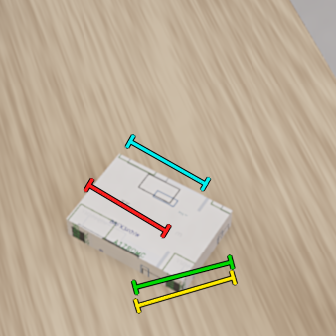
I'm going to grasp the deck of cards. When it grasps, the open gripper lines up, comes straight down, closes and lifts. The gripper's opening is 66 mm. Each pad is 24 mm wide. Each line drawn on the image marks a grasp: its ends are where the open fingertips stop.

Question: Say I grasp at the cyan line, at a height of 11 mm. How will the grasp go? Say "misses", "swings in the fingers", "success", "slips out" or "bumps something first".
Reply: misses
